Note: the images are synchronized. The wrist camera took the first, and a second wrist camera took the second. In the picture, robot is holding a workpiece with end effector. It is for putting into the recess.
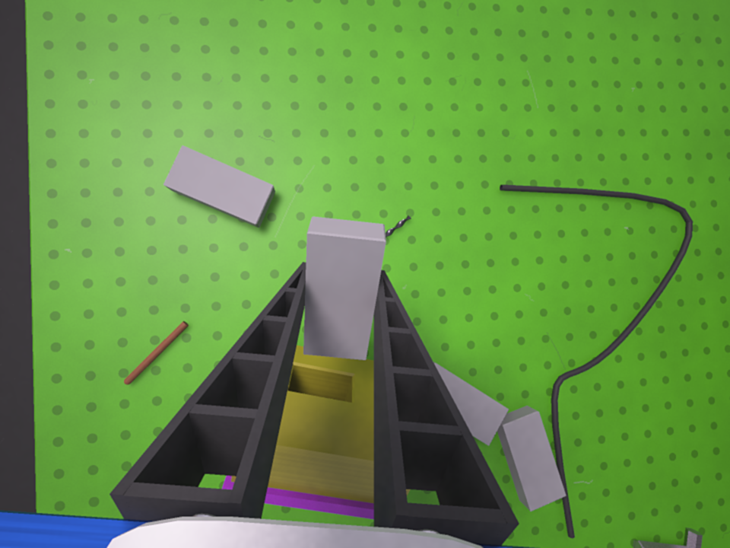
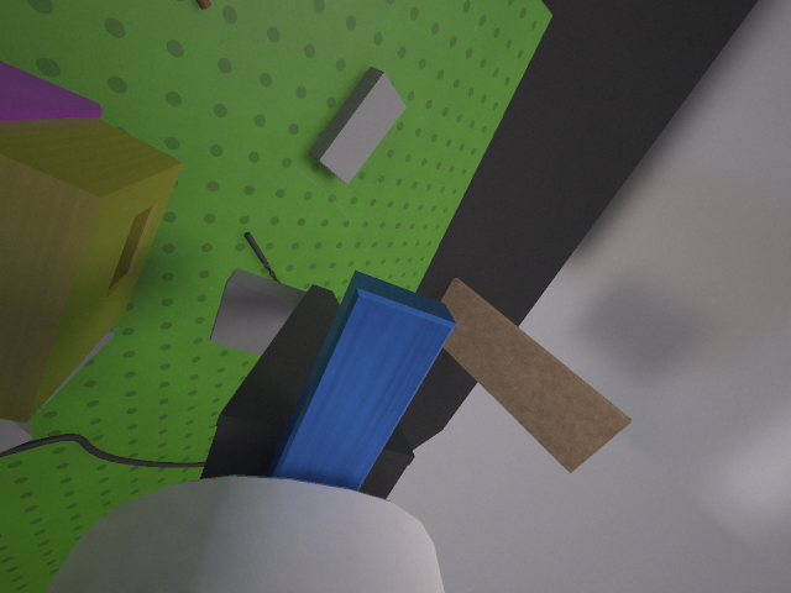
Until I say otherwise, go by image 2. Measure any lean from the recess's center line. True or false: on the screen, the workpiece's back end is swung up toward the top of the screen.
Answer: True

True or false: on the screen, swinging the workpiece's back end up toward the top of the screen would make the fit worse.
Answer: True

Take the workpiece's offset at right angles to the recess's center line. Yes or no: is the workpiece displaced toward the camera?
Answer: Yes

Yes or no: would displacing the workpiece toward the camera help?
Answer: No

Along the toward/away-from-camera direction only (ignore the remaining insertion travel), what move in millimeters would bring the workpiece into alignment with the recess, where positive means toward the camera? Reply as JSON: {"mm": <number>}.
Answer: {"mm": -13}

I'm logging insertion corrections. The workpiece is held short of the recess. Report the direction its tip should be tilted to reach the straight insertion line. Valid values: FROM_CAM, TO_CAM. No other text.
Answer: TO_CAM

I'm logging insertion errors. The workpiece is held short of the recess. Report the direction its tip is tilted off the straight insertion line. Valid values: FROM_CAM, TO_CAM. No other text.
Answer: FROM_CAM

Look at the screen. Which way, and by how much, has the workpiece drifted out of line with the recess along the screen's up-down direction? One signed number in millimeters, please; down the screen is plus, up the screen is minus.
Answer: +7 mm

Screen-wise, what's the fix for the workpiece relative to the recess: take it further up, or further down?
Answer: Take it further up on the screen.

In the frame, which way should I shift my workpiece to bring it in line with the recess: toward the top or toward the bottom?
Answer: top
